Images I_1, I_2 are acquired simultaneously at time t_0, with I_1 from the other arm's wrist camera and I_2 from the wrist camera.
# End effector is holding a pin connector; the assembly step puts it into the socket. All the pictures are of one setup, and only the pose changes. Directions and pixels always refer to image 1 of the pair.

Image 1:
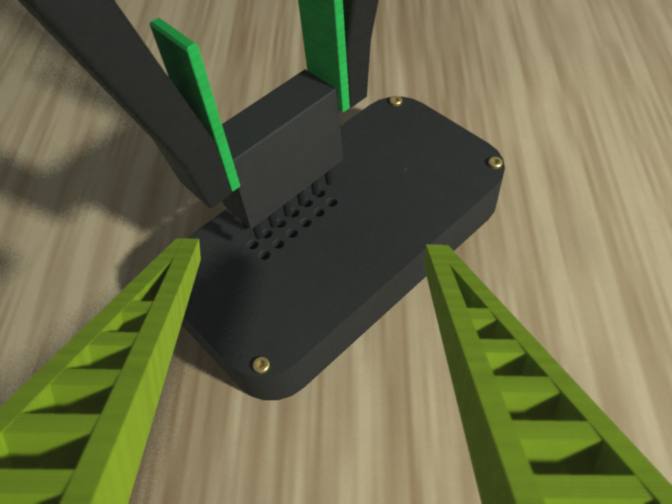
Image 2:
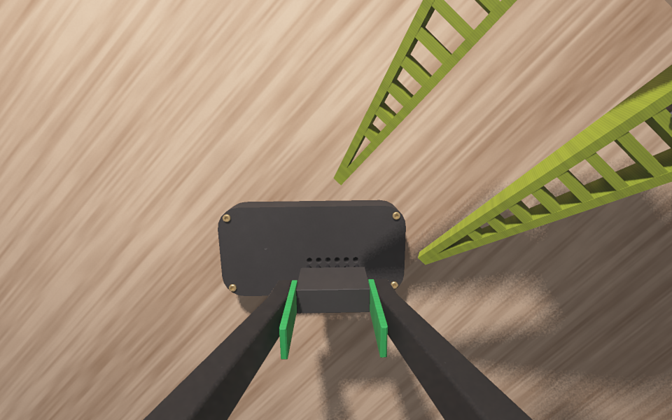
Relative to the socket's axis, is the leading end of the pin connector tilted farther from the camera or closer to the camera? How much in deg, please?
0 deg
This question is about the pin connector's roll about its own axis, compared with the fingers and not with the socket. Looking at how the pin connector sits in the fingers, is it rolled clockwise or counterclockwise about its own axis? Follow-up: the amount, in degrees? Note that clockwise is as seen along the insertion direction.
0 deg
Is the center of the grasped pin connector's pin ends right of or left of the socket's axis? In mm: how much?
0.0 mm

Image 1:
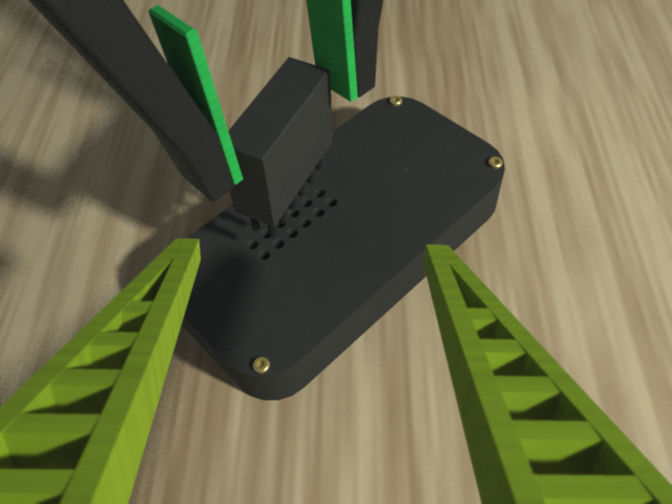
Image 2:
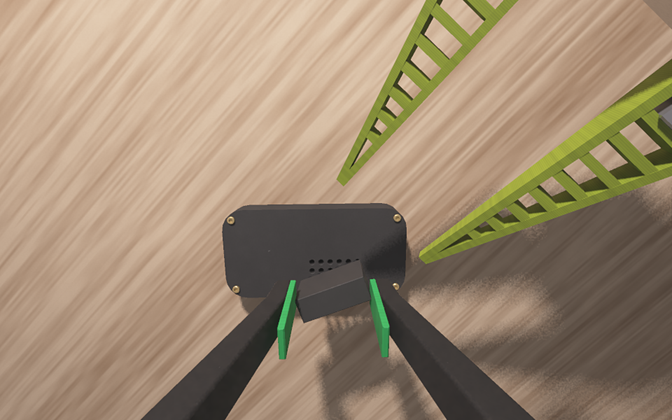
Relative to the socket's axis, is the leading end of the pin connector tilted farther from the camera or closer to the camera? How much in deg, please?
farther, 1 deg
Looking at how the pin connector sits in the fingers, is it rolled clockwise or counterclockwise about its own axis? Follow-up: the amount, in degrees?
counterclockwise, 20 deg
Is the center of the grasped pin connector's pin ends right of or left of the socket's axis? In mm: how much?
right, 0.2 mm
